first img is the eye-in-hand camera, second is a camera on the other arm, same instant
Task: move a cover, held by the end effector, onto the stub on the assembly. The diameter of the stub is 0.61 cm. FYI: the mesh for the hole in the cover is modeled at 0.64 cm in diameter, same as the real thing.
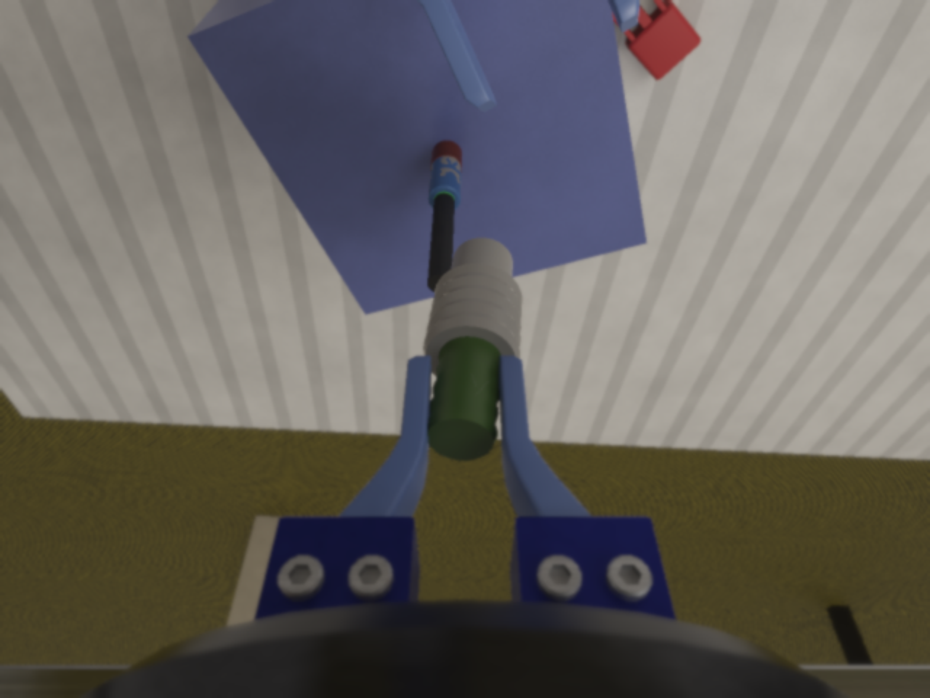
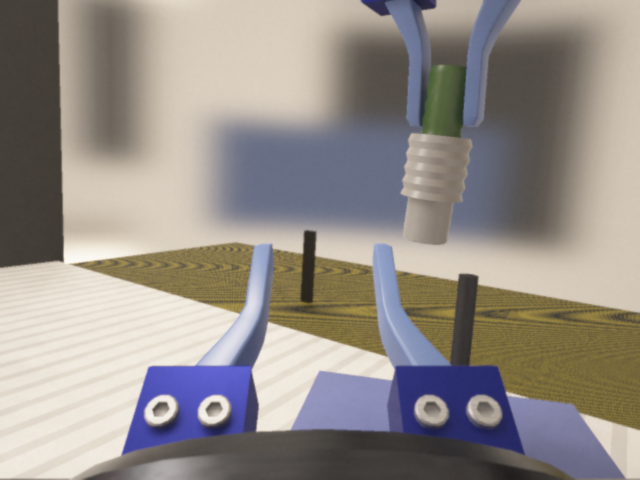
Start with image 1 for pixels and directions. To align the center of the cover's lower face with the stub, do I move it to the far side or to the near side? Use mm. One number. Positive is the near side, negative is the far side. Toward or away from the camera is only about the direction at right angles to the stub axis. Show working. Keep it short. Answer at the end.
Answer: Image 1: leading end at [482, 262], stub at [439, 284]
Image 2: leading end at [424, 239], stub at [468, 275]
Let g be the gap along the axis, d the offset away from image 1's camera, and s the offset to the right in image 1
s ≈ 9.8 mm
In image 1 it looks -5.2 mm out along the axis: 0.65 g + 0.76 d - 0.04 s = -5.2
In image 2 it looks 9.0 mm out along the axis: 0.98 g + 0.19 d + 0.04 s = 9.0
Solving: g = 12.0 mm, d = -16.6 mm
=> -16.6

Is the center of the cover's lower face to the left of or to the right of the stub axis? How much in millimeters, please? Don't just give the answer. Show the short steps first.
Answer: Leading end at [482, 262], stub at [439, 284]
Gap along the axis ≈ 11.8 mm
Pushed straight on, it lands at [482, 229]
Its miss has a component of 41.4 px right
Scale that way ≈ 4.24 px/mm
Offset = 41.4 / 4.24 = 9.8 mm
=> 9.8 mm right

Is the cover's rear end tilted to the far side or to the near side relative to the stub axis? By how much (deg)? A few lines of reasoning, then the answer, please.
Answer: Leading end at [482, 262]
30 mm back along its center line: [470, 361]
If it were straight, that would be at [484, 368]
The difference has a component of 5.9 px to the near side
At about 3.75 px/mm, that's 5.9 / 3.75 = 1.6 mm
Its rear end leans asin(1.6 / 30) = 3° that way, so its leading end points to the far side
=> 3 deg to the near side
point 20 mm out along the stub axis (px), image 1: [436, 343]
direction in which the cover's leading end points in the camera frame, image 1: [0.10, -0.69, 0.72]
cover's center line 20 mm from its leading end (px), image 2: [435, 170]
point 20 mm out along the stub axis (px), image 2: [475, 212]
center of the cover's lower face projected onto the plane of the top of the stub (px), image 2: [421, 279]

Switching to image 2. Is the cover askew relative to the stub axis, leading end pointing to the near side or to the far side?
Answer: far side

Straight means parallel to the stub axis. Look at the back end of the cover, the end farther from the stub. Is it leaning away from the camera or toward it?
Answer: Toward it
